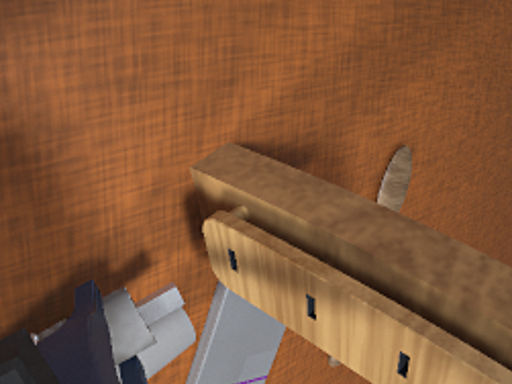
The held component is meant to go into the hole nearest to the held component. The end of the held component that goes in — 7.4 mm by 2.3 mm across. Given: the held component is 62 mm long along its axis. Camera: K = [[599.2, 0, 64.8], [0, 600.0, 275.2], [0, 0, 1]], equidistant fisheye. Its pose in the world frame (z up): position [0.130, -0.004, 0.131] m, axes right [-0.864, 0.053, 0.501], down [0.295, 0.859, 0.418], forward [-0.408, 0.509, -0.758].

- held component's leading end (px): (179, 292)
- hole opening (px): (233, 260)
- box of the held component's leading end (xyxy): [173, 281, 185, 304]
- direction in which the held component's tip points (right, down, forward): [0.86, -0.50, -0.10]
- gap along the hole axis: 18.3 mm
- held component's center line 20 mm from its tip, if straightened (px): (122, 334)
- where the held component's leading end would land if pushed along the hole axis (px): (226, 257)

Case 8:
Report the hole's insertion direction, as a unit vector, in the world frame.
[-0.95, -0.31, 0.00]

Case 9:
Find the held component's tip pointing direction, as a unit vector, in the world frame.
[-0.85, -0.43, 0.30]

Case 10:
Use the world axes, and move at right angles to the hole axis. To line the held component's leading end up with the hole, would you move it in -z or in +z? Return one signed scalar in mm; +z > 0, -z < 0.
2.5

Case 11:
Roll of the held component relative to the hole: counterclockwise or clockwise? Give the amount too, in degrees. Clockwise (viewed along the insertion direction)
Unclear from this view: somewhere between 29.0° clockwise and 7.0° counterclockwise. A closer look or another angle would help.

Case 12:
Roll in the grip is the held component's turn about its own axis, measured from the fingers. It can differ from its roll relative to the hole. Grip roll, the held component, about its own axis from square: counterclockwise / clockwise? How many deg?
Unclear from this view: somewhere between 47.0° clockwise and 11.0° clockwise. I'd look again from closer, or from another side.

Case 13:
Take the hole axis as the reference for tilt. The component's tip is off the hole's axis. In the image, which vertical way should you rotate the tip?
Up

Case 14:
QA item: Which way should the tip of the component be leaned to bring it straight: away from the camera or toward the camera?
The tip should be leaned 18.3° away from the camera.

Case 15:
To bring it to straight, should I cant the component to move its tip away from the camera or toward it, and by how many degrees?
Tip away from the camera, 18.3°

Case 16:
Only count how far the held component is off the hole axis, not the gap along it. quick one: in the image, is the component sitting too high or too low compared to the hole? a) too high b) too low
a
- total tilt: 19.5°
